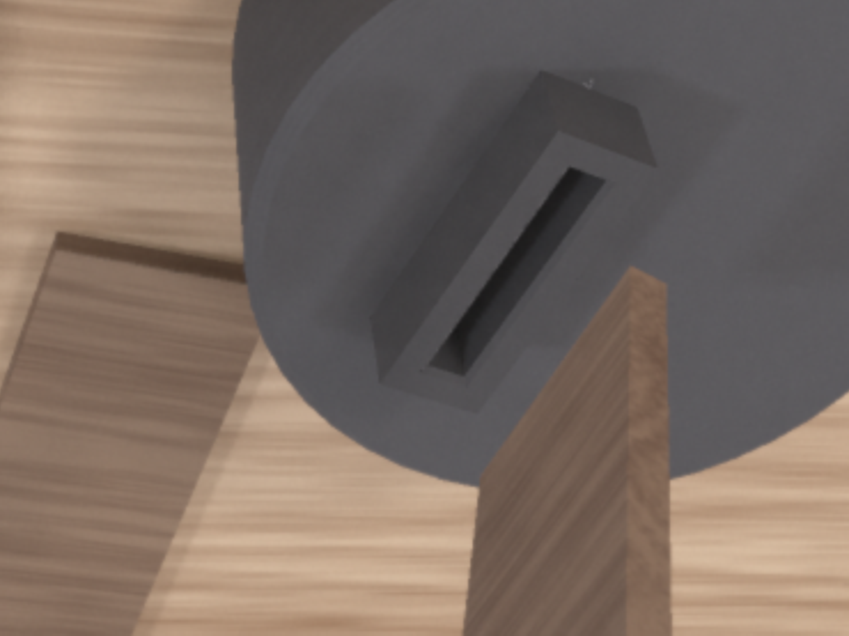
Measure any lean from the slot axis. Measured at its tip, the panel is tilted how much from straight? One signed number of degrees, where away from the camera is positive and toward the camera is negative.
+10.1°
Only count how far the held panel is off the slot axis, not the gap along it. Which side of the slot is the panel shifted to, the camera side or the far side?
The camera side, 3.1 mm.
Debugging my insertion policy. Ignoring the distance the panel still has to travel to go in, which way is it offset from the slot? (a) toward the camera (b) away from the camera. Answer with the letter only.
a
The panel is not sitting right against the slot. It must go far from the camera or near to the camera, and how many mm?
Far from the camera, by 3.1 mm.
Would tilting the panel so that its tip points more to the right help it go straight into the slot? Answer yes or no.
no
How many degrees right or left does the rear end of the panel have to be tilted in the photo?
10.4° right.
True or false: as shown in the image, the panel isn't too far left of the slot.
True
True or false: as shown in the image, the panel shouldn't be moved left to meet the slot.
False
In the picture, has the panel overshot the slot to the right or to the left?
It has overshot to the right.
